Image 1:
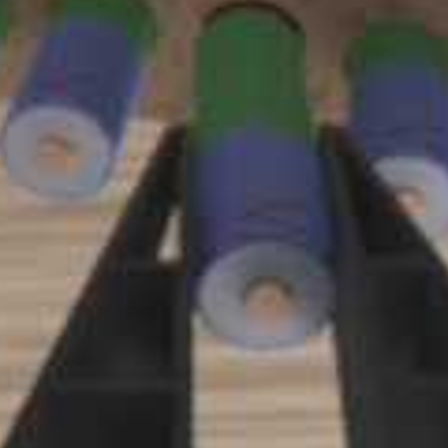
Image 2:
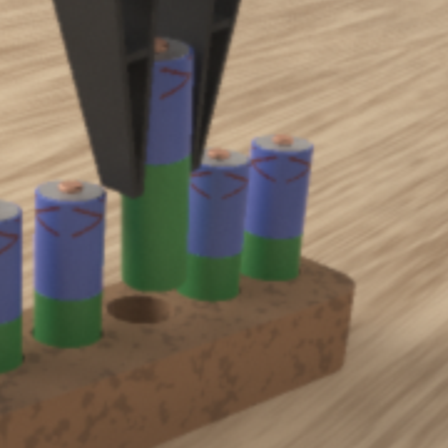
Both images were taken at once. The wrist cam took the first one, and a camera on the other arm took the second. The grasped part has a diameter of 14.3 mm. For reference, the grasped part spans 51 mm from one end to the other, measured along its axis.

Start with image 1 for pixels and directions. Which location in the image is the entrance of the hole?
x=251, y=47

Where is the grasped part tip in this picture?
x=246, y=57

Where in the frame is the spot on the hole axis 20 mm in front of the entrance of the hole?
x=238, y=126

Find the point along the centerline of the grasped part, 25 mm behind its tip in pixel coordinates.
x=255, y=159

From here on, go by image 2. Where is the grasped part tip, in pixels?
x=154, y=277

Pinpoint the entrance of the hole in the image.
x=140, y=309

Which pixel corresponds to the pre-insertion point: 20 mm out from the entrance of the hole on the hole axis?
x=145, y=223

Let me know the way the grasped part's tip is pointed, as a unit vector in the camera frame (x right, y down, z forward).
[0.01, 0.82, 0.57]

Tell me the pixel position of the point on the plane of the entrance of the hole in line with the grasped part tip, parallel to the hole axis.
x=151, y=314

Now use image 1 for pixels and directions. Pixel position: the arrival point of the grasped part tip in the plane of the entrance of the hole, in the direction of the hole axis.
x=251, y=25

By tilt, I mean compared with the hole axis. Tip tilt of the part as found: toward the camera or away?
As found, the tip is tilted 3.5° away from the camera.

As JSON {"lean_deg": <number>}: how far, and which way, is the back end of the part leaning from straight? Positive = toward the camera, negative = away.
{"lean_deg": 3.5}

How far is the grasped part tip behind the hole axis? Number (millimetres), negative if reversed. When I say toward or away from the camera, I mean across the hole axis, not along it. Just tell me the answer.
-3.4

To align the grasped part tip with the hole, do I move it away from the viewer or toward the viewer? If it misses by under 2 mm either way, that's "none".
away

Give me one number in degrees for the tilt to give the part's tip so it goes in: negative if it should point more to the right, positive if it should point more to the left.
-6.7°

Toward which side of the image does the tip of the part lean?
Left
